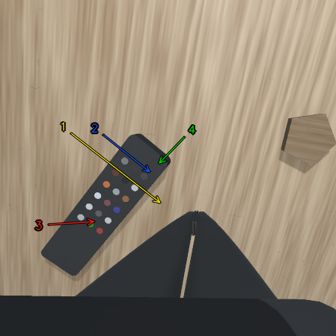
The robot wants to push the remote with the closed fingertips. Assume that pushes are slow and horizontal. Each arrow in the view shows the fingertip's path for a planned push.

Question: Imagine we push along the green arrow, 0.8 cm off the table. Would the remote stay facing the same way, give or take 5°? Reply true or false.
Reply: true
